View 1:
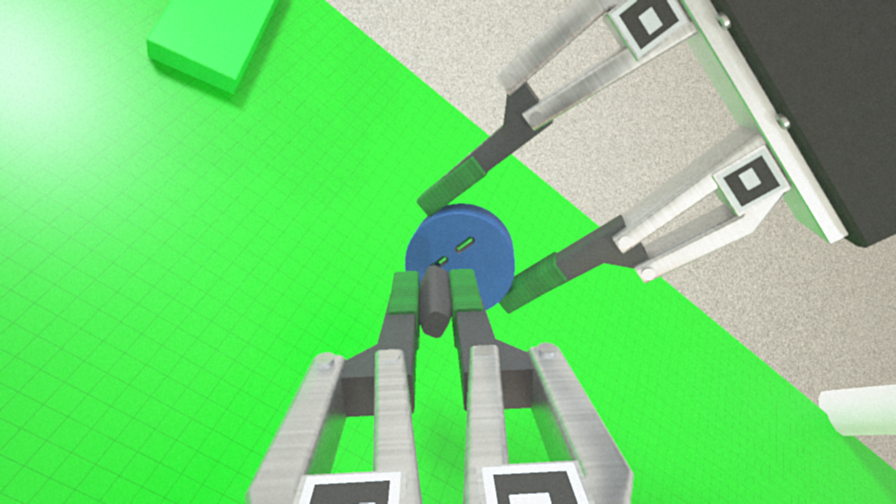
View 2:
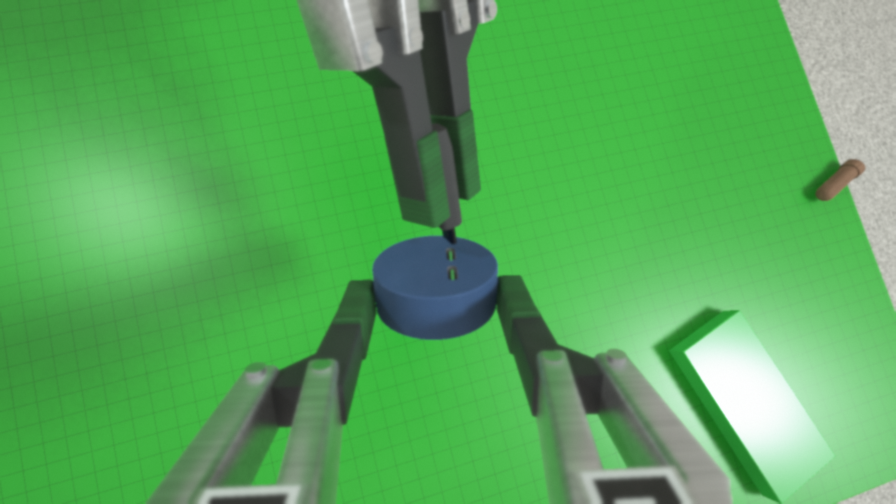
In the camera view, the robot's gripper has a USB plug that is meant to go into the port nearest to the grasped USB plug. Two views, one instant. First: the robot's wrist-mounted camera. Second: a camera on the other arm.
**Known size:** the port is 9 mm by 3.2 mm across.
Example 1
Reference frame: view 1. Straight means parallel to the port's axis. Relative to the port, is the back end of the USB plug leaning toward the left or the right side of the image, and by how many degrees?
Toward the right side, 9 degrees
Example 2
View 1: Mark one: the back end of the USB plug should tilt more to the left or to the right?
left
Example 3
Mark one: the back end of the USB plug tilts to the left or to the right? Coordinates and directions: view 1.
right
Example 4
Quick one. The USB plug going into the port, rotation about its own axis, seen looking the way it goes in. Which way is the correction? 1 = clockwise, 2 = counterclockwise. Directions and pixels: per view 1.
1
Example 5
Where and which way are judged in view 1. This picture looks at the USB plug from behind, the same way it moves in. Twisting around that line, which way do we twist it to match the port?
Clockwise.
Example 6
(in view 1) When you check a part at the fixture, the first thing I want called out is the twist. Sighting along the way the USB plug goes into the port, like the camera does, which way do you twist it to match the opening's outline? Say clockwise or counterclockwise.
clockwise
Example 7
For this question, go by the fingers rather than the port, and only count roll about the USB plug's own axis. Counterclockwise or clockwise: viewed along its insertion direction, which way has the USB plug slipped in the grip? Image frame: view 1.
It has slipped clockwise in the grip.
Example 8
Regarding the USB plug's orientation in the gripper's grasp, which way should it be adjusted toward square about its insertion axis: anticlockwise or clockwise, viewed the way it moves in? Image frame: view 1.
Anticlockwise
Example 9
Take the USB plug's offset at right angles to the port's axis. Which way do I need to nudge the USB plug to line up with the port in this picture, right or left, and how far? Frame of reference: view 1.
Right, 0.7 mm
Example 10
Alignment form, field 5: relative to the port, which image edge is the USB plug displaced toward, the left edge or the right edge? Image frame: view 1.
Left edge
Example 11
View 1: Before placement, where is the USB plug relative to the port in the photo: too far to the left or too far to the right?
It's too far to the left.
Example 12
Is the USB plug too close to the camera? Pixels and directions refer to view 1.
No.
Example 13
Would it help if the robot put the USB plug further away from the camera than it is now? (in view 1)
No
